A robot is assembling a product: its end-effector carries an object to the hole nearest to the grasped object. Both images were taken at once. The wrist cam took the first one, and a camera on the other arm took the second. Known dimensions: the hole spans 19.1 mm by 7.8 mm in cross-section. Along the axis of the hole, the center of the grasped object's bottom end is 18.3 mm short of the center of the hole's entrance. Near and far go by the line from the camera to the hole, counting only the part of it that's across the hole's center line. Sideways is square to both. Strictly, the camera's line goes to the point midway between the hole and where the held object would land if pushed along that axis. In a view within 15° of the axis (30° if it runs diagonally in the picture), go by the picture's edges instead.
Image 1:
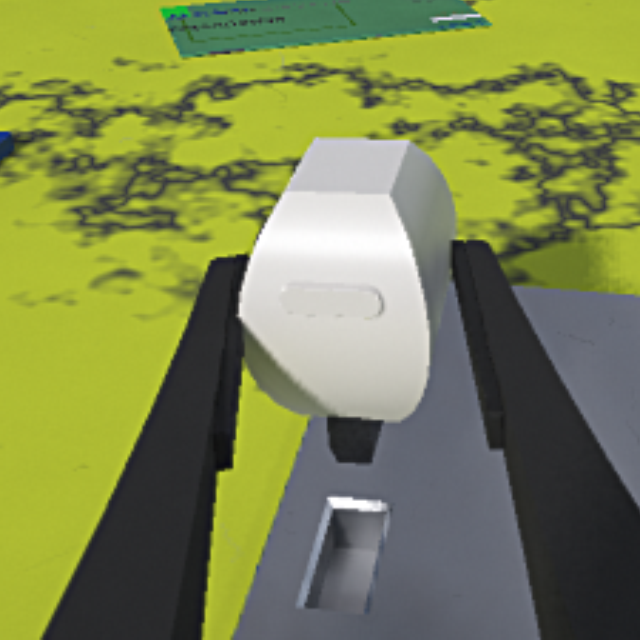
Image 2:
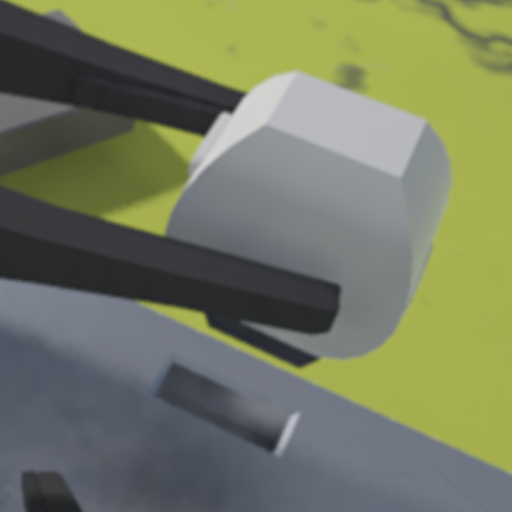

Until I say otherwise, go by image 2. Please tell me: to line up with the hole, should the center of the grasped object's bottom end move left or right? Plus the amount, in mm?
1 mm left
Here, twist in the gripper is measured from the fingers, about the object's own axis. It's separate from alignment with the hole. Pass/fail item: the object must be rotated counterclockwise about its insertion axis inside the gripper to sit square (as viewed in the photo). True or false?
True
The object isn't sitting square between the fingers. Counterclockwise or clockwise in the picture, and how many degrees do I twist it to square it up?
Counterclockwise, 13°
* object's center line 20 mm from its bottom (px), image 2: (300, 234)
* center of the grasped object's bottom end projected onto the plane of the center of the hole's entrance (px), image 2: (226, 416)
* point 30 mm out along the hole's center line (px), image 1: (345, 357)
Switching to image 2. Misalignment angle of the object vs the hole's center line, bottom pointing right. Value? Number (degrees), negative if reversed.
0
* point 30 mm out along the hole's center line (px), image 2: (277, 267)
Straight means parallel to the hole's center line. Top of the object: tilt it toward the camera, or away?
Toward
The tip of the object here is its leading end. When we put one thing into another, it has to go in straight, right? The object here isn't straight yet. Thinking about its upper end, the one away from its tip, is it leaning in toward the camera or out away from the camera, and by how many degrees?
Out away from the camera, 2 degrees.
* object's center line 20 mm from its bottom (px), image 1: (357, 296)
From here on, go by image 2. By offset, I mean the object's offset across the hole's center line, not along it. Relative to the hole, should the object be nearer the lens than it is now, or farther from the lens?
Farther
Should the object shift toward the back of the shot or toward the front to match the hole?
Toward the back
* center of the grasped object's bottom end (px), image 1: (363, 431)
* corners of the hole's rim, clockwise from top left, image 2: (173, 357), (292, 413), (276, 450), (154, 392)
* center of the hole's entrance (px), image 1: (347, 552)
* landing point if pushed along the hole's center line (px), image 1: (364, 547)
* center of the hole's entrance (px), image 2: (223, 402)
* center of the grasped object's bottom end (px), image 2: (258, 338)
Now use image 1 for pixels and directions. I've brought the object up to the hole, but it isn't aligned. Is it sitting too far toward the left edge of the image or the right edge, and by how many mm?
The right edge, 2 mm
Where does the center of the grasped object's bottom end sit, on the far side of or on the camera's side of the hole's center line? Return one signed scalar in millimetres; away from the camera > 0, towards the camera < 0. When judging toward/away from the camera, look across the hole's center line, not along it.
1
